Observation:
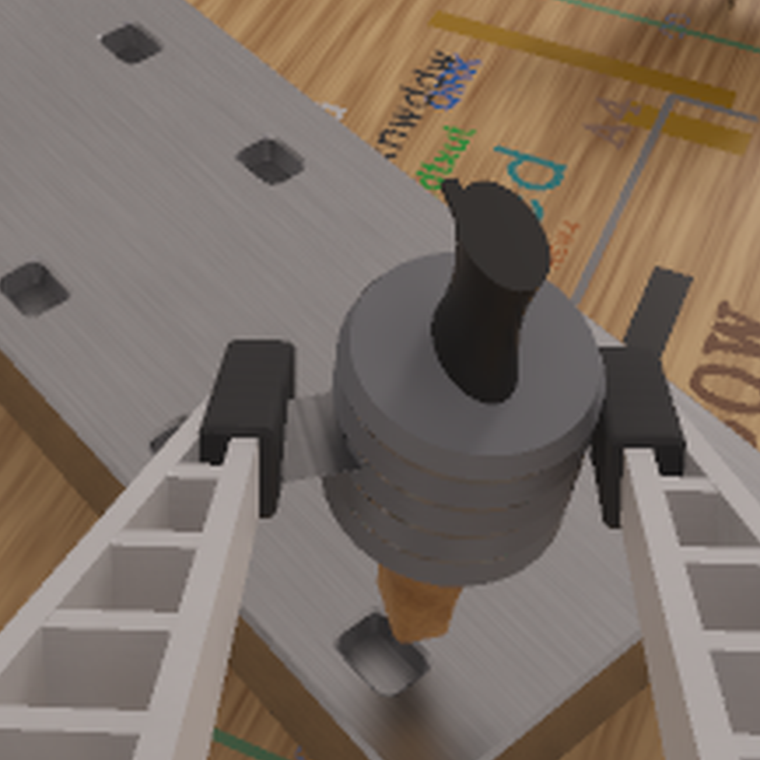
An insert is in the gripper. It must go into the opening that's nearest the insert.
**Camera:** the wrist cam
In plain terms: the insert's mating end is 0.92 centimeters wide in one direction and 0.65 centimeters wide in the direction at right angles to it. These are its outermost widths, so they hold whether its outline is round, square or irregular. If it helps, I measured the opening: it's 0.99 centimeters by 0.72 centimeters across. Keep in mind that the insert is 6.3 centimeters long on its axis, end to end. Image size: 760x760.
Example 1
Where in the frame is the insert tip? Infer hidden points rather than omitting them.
(411,605)
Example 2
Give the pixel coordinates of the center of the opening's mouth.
(382,650)
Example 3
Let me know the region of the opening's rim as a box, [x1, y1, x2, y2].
[331, 605, 433, 698]
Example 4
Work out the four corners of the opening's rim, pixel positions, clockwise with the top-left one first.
(331,639), (377,605), (433,662), (386,698)
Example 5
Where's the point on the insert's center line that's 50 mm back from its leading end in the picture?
(479,329)
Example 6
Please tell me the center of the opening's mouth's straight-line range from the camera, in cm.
19.8 cm
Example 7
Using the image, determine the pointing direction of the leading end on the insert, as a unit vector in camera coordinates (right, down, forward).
[-0.08, 0.68, 0.73]
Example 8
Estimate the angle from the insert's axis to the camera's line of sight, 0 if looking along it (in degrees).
30 degrees
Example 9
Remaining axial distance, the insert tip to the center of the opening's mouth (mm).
9.7 mm
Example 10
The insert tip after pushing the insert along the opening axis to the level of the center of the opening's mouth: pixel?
(408,651)
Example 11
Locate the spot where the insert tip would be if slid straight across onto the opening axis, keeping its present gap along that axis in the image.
(384,604)
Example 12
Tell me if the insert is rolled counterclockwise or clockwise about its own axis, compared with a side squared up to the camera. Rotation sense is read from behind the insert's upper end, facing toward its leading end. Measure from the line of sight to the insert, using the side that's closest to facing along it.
counterclockwise
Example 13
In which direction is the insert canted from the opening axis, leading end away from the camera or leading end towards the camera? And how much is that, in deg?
away, 3 degrees
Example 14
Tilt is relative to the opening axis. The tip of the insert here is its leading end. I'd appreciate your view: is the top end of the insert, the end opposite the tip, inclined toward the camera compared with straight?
Yes
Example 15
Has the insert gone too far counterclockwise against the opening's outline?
No
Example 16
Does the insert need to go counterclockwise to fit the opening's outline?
Yes
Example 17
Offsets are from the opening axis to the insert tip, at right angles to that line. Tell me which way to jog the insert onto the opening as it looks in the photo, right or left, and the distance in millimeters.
Left, 3.1 millimeters
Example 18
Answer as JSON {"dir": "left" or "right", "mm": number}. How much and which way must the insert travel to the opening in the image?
{"dir": "left", "mm": 3.1}
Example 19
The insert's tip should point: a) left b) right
b
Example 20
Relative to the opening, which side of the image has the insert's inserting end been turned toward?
Left
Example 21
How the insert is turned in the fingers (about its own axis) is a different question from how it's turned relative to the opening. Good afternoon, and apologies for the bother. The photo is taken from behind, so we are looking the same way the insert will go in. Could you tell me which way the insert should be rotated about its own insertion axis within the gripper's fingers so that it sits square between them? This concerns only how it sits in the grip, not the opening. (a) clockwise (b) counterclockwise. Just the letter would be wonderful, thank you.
a
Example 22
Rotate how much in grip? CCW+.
-18°
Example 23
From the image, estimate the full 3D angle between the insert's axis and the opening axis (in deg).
6 degrees
